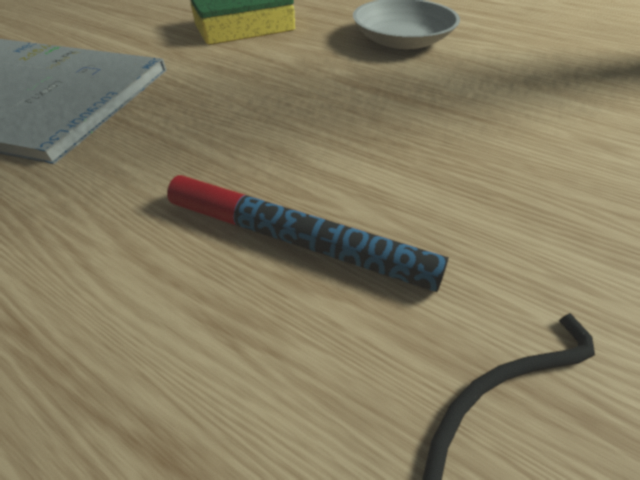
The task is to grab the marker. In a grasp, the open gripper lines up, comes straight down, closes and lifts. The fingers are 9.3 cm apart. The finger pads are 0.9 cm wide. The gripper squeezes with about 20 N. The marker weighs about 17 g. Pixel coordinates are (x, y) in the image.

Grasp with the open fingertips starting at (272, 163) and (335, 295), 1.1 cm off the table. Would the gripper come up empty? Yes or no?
Yes
